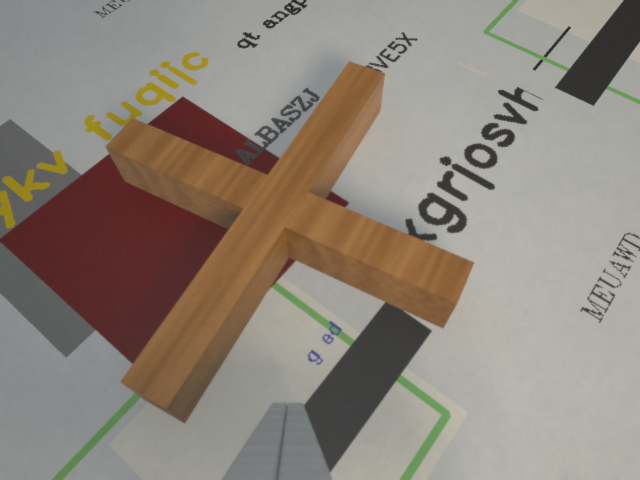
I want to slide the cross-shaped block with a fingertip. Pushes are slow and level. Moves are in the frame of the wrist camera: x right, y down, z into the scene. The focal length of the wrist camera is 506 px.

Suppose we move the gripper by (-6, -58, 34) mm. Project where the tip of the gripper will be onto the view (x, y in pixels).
(276, 216)

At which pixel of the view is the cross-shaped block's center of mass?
(278, 217)

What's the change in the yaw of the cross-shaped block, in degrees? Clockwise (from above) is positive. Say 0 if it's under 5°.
0
